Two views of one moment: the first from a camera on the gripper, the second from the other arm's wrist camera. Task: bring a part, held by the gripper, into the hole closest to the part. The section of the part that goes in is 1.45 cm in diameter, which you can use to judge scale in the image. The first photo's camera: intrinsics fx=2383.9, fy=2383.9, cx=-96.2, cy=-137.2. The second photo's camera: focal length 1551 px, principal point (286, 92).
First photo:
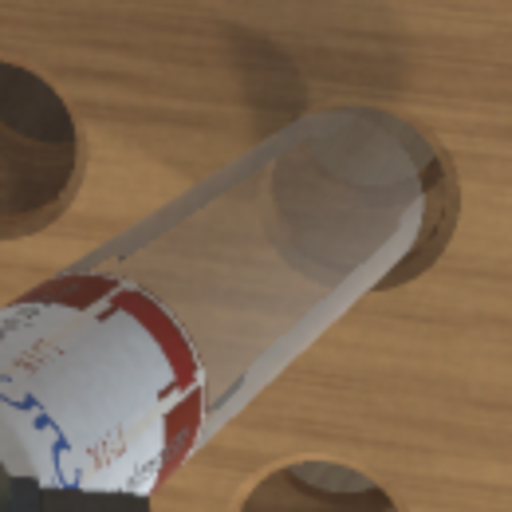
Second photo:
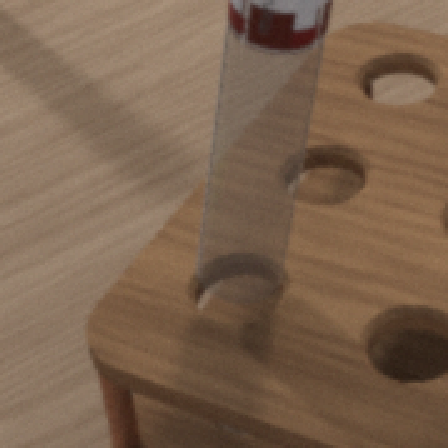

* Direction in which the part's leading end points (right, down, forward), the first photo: [0.44, -0.09, 0.89]
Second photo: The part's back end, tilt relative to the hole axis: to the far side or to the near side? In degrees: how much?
8° to the near side
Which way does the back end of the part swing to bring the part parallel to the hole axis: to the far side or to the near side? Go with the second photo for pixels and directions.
Far side
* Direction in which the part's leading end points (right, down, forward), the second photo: [-0.12, 0.73, 0.68]
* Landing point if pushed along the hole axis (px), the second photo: (241, 293)
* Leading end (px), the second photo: (238, 273)
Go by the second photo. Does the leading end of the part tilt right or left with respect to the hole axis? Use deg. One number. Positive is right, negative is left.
-11
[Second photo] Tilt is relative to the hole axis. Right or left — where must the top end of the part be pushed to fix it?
It must be pushed to the left.
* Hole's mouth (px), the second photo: (238, 287)
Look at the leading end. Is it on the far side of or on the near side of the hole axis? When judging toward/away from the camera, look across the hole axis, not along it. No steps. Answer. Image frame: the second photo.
Near side
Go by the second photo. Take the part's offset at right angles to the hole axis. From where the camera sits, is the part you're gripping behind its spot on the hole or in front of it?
In front
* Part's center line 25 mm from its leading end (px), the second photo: (254, 170)
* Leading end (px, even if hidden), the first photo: (341, 193)
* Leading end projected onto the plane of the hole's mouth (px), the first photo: (344, 179)
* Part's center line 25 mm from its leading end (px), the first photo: (248, 265)
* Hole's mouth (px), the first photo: (357, 194)
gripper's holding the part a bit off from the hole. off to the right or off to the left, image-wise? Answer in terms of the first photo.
to the left
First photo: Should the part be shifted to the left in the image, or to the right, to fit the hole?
It should be shifted to the right.
